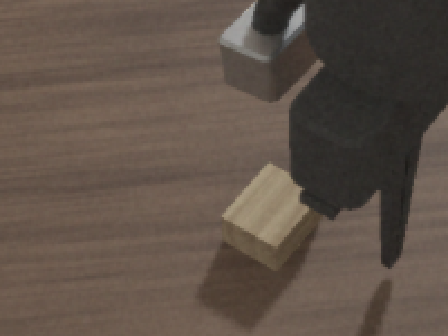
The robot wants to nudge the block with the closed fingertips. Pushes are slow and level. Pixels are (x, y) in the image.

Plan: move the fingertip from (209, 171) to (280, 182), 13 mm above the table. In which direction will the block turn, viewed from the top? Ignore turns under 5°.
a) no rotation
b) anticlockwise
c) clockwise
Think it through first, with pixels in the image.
In the image, it goes mostly right.
The center of mass is at (272, 216). Projected to the push's height, it's at (272, 210).
The push's line passes above the center of mass.
Pushing right, above the center of mass, turns it clockwise.
Answer: c
